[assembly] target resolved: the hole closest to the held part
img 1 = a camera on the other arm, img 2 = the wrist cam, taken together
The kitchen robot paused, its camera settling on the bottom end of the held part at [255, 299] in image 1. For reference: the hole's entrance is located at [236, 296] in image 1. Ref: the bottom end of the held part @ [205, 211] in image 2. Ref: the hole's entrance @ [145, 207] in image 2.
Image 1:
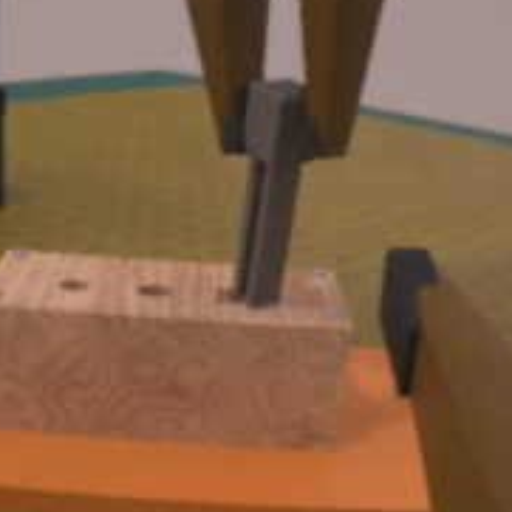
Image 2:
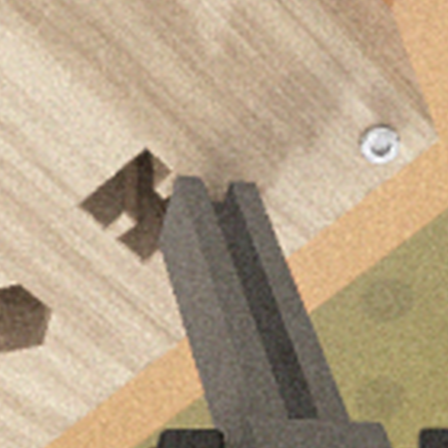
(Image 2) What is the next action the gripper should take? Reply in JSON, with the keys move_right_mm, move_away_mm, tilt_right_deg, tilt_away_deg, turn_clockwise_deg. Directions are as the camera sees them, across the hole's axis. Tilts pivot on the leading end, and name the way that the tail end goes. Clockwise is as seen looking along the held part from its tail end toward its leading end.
{"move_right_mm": -7.2, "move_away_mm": -0.4, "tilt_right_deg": -8, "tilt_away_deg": -5, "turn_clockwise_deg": 34}
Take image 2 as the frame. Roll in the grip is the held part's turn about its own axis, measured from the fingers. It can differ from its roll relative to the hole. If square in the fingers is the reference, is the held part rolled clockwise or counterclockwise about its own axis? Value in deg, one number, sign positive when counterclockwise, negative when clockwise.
-18.8
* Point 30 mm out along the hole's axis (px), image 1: [243, 196]
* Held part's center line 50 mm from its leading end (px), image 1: [280, 136]
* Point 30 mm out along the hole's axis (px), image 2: [150, 353]
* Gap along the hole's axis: 0.001 m
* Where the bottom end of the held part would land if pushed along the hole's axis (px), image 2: [205, 206]
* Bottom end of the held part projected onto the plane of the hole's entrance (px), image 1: [254, 302]
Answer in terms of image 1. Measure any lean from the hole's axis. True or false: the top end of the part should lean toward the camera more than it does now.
False
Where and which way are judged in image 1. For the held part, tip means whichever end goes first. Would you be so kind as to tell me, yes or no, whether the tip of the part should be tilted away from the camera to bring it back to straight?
No
